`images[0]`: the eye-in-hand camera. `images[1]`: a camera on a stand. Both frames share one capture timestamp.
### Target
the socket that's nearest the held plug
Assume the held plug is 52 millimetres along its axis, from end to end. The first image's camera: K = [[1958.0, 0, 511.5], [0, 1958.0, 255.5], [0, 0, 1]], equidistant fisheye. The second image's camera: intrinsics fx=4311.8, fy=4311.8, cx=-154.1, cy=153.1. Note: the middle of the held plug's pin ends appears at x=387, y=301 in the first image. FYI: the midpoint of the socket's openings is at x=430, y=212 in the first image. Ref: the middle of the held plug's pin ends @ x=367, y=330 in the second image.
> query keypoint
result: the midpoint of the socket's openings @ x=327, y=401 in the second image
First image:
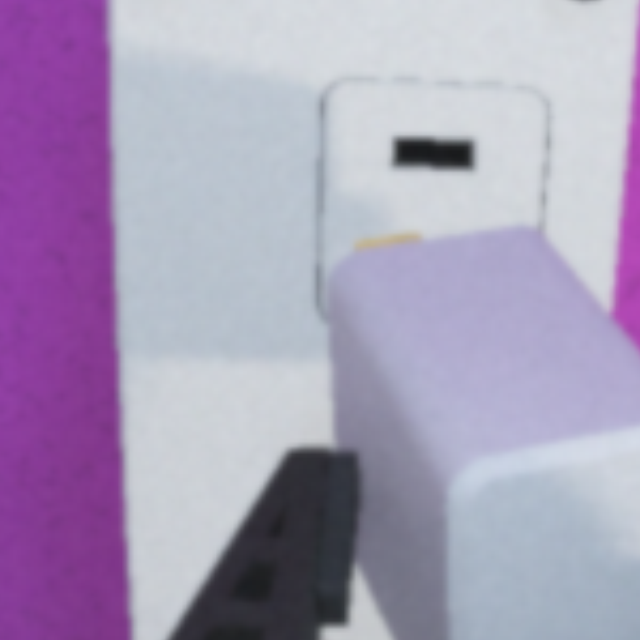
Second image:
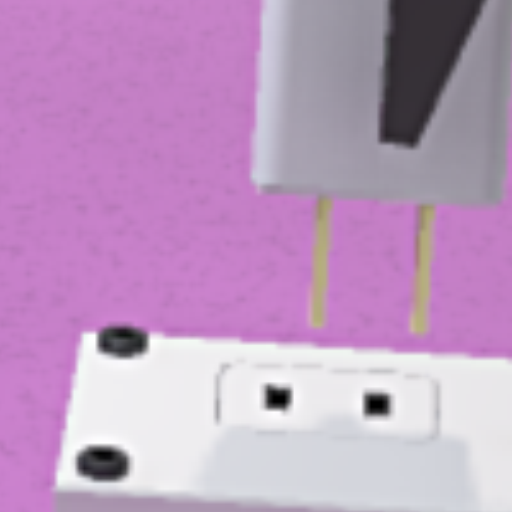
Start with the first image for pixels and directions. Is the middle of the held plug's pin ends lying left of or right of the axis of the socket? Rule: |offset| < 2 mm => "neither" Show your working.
Leading end at x=387, y=301, socket at x=430, y=212
Gap along the axis ≈ 11.4 mm
Pushed straight in, it lands at x=392, y=249
Its miss has a component of 34.6 px left
Scale that way ≈ 10.04 px/mm
Offset = 34.6 / 10.04 = 3.4 mm
=> Left

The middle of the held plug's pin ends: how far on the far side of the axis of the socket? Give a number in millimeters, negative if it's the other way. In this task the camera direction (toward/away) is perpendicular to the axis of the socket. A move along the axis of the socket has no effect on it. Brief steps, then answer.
The first image: leading end at x=387, y=301, socket at x=430, y=212
The second image: leading end at x=367, y=330, socket at x=327, y=401
Let g be the gap along the axis, d the offset away from the first image's camera, and s the offset to the right in the first image
s ≈ -3.4 mm
In the first image it looks 8.7 mm out along the axis: 0.42 g + 0.91 d + 0.02 s = 8.7
In the second image it looks 9.2 mm out along the axis: 0.92 g - 0.01 d + 0.38 s = 9.2
Solving: g = 11.5 mm, d = 4.3 mm
=> 4.3

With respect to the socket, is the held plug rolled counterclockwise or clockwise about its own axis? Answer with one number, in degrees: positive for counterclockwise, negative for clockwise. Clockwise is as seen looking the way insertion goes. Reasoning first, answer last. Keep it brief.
Across its leading end, its midline runs from x=355, y=306 to x=418, y=296
Matched to the socket, that would run from x=355, y=304 to x=418, y=298
So it's rolled about 4° counterclockwise
=> 4

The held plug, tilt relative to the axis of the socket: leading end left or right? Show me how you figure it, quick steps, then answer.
Leading end at x=387, y=301
50 mm back along its center line: x=575, y=605
If it were straight, that would be at x=354, y=616
The difference has a component of 221.2 px right
At about 13.62 px/mm, that's 221.2 / 13.62 = 16.2 mm
Its back end leans asin(16.2 / 50) = 19° that way, so its leading end points left
=> Left
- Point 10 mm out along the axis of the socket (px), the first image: x=427, y=256
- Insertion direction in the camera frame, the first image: [-0.01, -0.44, 0.90]
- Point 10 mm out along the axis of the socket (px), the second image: x=332, y=328
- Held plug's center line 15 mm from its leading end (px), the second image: x=374, y=210
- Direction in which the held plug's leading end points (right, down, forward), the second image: [-0.06, 1.00, 0.01]
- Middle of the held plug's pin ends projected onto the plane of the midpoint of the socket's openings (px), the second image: x=361, y=414

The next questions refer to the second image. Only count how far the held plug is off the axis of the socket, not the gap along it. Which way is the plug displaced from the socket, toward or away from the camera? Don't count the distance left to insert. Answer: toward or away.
toward
